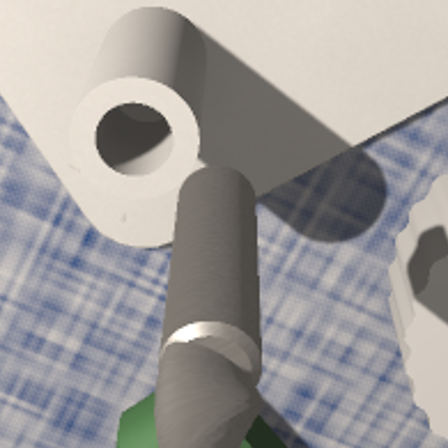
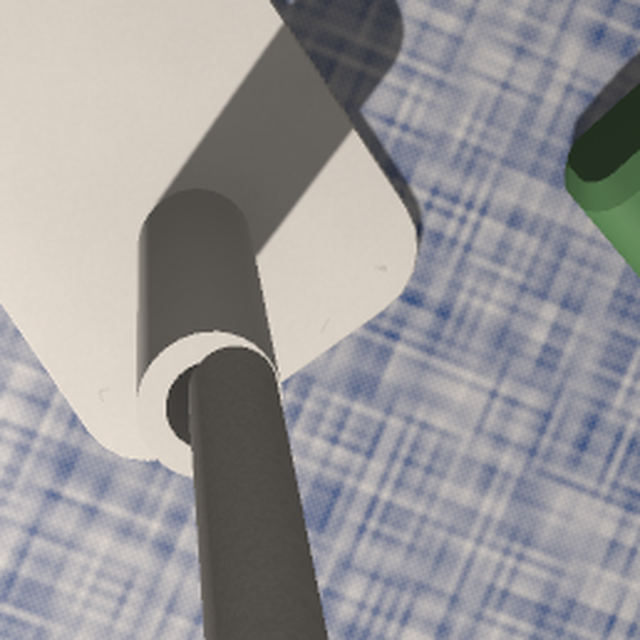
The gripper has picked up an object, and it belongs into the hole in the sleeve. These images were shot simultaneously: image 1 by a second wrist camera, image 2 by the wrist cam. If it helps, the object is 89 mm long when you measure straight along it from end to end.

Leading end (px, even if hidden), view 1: (217, 198)
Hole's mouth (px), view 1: (134, 139)
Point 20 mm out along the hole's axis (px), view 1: (119, 198)
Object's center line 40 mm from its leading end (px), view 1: (210, 370)
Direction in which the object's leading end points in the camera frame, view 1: [0.03, -0.41, 0.91]
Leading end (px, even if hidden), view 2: (232, 385)
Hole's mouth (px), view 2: (209, 405)
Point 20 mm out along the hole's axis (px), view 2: (221, 528)
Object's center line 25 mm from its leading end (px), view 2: (256, 566)
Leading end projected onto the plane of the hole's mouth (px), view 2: (222, 308)
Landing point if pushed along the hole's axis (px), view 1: (219, 154)
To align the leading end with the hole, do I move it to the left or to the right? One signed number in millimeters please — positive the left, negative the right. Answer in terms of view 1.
11.9
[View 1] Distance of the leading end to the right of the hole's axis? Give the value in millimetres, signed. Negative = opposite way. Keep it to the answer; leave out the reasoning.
11.9
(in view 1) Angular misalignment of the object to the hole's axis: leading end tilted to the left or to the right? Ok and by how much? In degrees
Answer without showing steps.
0 degrees
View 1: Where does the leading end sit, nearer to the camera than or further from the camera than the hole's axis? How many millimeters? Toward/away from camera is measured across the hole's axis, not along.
Further, 0.3 mm
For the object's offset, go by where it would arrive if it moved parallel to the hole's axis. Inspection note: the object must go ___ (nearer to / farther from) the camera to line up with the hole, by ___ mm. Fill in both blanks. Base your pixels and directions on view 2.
Farther from, 11.6 mm
